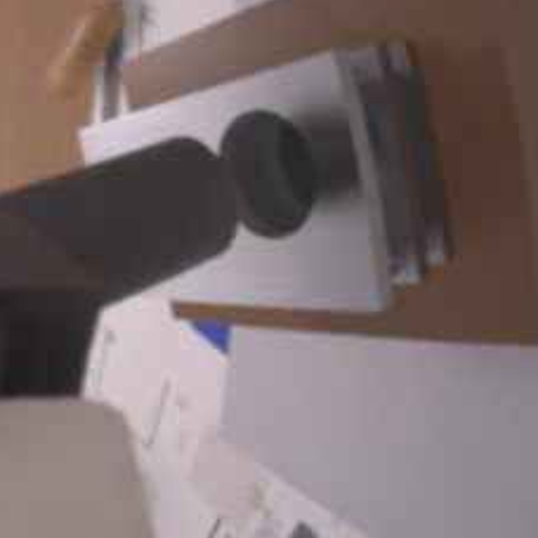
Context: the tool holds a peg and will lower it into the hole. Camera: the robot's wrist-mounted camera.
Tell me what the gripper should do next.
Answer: Tilt the peg's back end 3.5° up in the image and 4.0° closer to the camera, pivoting on its tip. Move the peg 2 mm closer to the camera. Then guide it straight in.
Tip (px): (199, 195)
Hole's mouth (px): (264, 175)
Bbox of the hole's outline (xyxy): [217, 109, 316, 239]
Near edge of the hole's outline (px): (313, 158)
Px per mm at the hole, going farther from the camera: 2.8
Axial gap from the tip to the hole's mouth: 23 mm
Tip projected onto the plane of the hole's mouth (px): (259, 176)
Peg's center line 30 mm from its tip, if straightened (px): (101, 225)
